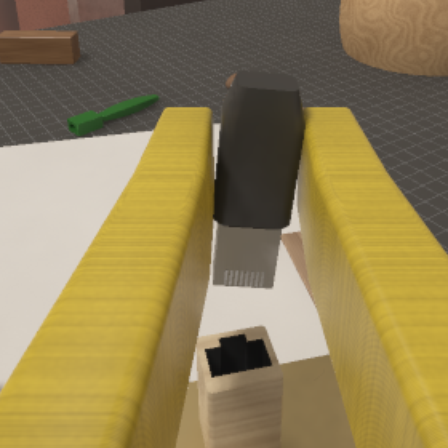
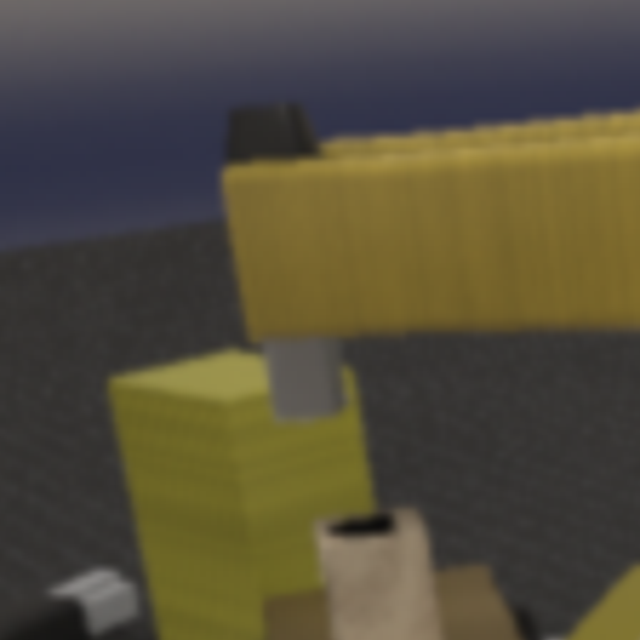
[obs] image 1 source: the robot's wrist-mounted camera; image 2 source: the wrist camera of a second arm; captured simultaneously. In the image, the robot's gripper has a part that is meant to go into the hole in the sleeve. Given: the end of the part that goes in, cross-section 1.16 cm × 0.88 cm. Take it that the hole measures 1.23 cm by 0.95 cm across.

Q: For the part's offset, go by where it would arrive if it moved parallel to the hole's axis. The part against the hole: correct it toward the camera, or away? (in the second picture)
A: toward the camera
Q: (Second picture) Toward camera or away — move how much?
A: 2 mm toward the camera.
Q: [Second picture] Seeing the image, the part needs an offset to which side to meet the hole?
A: The right
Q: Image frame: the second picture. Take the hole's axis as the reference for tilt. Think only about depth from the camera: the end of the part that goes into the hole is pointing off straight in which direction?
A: Toward the camera
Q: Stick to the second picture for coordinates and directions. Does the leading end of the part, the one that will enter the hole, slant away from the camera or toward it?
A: toward
